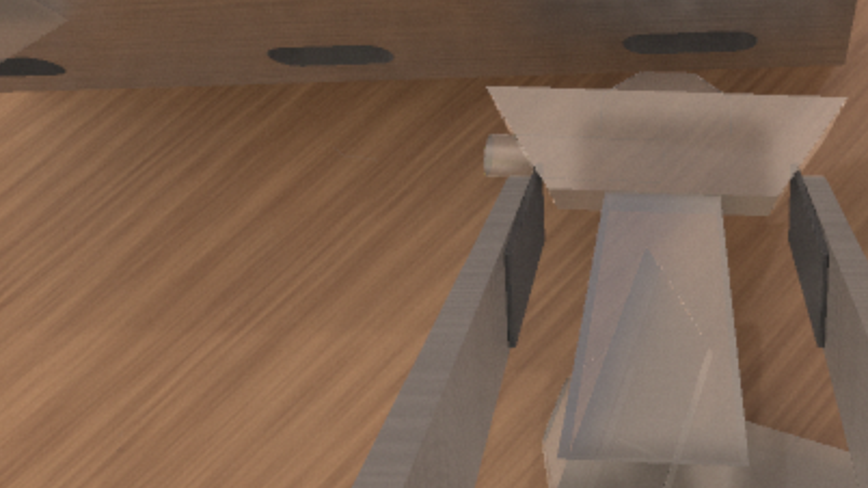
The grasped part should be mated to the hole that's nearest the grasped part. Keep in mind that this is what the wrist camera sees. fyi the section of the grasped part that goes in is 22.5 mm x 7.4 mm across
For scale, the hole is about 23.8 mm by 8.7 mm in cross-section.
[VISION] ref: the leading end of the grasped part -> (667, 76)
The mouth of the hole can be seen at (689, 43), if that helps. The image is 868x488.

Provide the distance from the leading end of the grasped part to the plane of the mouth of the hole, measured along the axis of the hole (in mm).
5.0 mm
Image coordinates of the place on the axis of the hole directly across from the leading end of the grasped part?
(689, 69)
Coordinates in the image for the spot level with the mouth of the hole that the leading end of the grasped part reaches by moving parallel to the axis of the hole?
(667, 49)
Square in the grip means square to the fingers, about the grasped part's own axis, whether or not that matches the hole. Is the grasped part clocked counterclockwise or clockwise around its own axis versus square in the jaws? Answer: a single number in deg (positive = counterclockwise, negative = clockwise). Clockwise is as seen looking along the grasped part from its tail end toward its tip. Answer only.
0
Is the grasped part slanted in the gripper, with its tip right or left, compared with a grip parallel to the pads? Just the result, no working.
right
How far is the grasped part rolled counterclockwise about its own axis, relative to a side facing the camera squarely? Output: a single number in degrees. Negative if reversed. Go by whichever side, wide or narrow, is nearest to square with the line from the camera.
1
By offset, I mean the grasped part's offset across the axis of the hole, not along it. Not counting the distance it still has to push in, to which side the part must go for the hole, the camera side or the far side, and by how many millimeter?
To the camera side, 3.1 mm.
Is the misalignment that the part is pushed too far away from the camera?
Yes
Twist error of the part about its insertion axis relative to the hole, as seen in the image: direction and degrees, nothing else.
clockwise 7°
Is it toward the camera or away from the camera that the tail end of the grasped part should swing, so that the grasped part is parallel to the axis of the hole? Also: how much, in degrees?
0 degrees
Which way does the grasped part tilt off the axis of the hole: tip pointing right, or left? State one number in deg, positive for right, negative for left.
1
